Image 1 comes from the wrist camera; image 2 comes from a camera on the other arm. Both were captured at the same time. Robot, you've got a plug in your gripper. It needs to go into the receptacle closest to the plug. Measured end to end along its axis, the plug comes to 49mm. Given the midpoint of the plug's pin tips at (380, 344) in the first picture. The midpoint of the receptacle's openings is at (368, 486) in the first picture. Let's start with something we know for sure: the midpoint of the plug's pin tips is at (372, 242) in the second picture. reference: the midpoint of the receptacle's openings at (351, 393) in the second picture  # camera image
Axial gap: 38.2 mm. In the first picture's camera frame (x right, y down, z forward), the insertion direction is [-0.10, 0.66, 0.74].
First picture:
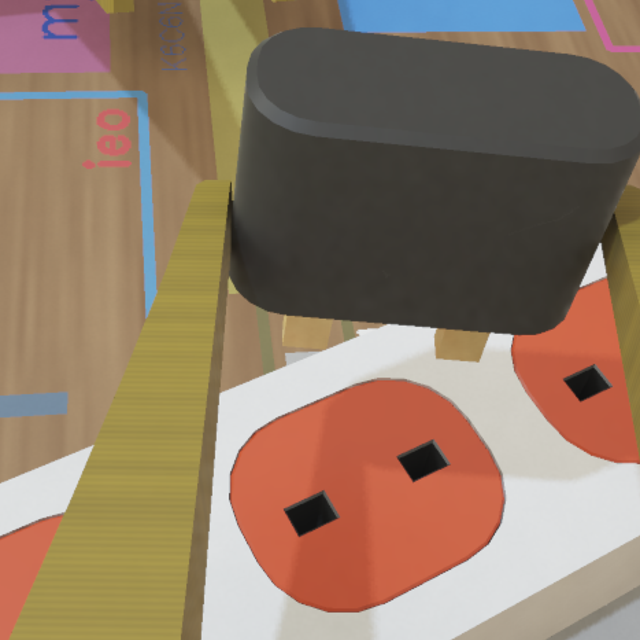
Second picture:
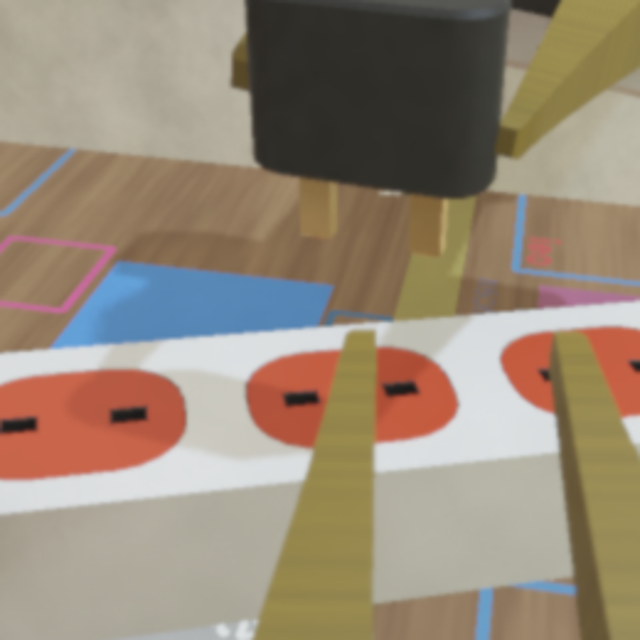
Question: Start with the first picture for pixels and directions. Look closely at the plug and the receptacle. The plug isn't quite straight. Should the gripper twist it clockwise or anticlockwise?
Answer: anticlockwise
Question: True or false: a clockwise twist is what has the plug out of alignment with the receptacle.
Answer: True
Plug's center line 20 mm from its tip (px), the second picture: (373, 146)
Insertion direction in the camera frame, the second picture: [-0.04, 0.84, 0.54]
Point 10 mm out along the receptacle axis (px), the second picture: (353, 354)
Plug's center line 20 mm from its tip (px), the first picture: (405, 253)
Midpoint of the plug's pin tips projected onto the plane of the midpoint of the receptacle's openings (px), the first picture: (347, 473)
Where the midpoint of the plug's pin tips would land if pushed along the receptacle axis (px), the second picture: (364, 402)
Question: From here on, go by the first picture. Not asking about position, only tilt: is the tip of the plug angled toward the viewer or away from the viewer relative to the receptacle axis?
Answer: Toward
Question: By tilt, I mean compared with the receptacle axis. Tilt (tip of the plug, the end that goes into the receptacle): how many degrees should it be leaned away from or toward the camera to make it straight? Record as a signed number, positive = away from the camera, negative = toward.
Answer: 2.3°
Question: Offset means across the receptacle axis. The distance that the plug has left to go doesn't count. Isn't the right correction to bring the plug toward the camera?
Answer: Yes
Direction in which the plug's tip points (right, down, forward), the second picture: [-0.01, 0.83, 0.56]
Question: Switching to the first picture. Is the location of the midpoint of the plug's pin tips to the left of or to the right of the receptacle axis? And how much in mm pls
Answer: Left, 4.0 mm
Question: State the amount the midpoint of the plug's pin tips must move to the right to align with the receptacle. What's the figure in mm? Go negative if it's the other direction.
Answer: 4.0
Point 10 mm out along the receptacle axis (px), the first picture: (377, 456)
